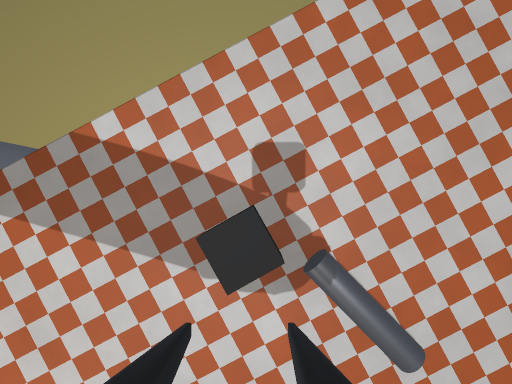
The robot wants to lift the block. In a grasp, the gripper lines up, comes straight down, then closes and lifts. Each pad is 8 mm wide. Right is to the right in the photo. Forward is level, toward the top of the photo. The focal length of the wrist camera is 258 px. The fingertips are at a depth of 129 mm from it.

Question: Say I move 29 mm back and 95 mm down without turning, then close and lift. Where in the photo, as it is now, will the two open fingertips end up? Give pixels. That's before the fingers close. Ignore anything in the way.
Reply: (219, 305) and (275, 304)

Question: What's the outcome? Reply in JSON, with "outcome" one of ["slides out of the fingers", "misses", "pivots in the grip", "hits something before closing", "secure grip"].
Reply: {"outcome": "misses"}
